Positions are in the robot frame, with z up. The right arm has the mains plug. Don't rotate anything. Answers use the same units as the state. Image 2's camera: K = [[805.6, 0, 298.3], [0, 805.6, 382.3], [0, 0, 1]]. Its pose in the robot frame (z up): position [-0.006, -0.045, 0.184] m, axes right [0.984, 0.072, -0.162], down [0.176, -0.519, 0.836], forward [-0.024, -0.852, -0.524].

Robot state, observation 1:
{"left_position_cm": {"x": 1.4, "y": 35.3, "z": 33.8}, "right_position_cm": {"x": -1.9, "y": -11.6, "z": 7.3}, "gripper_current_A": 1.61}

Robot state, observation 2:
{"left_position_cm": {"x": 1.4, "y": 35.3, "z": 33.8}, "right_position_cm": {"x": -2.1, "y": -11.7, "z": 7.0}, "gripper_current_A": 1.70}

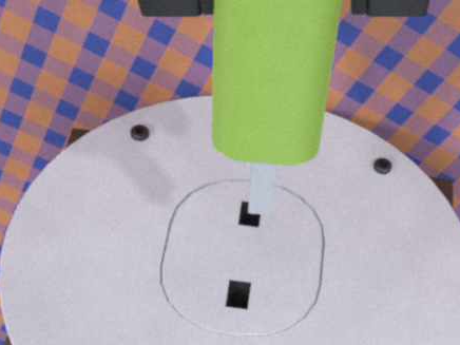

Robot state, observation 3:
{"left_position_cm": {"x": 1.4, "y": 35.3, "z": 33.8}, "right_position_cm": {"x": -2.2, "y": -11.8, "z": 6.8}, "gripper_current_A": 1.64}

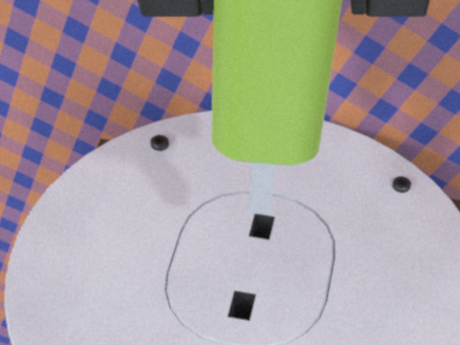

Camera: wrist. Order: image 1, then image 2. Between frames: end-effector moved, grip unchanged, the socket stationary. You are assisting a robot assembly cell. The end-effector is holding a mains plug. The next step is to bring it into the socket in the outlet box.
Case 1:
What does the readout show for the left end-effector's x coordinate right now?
1.4
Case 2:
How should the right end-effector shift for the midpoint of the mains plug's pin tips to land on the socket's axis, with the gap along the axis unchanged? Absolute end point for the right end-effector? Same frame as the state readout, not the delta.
{"x": -2.2, "y": -11.8, "z": 7.3}
